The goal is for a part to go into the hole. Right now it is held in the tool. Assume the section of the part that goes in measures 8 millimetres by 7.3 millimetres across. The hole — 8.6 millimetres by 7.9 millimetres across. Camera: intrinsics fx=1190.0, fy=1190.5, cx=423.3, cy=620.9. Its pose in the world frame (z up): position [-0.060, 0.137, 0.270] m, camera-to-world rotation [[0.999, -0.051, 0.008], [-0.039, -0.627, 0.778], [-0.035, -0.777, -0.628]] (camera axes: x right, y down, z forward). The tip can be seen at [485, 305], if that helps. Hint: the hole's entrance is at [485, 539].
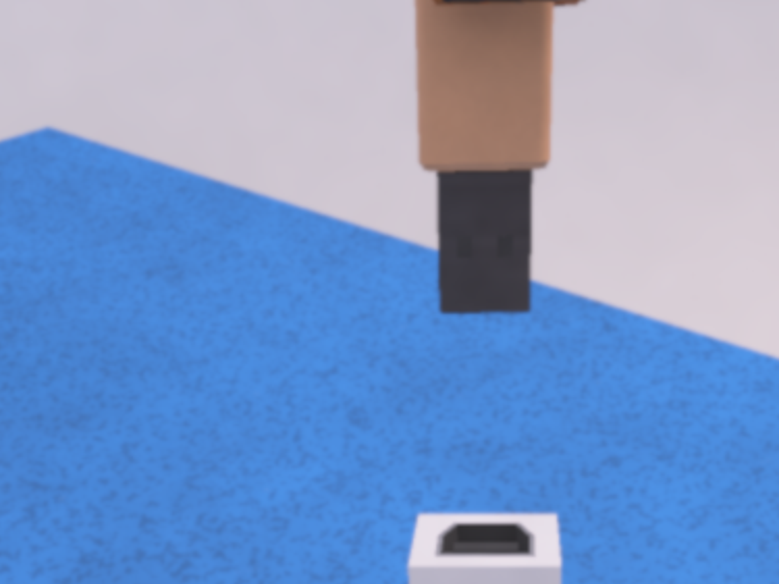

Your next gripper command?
It's lined up and straight, so guide it straight in.
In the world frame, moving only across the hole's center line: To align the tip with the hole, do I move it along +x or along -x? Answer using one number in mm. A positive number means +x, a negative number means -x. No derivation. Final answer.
0
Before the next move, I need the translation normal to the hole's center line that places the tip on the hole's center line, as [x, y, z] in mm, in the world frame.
[0.0, 0.0, 0.0]
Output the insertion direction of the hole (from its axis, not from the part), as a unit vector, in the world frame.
[-0.02, -0.22, -0.97]
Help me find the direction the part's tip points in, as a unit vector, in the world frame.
[-0.02, -0.22, -0.97]
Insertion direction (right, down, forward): [0.02, 0.90, 0.44]
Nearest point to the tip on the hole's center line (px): [485, 305]
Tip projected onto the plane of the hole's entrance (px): [485, 539]
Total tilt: 0.0°
